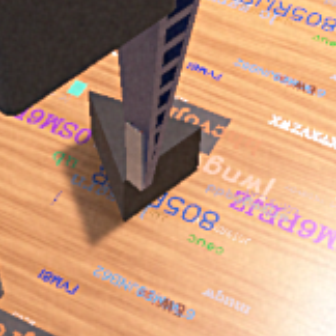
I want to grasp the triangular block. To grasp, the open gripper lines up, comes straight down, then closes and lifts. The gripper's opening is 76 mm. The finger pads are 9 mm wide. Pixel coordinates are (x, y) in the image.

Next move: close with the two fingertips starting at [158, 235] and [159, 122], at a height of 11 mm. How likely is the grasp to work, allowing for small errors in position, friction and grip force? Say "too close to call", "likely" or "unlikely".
too close to call
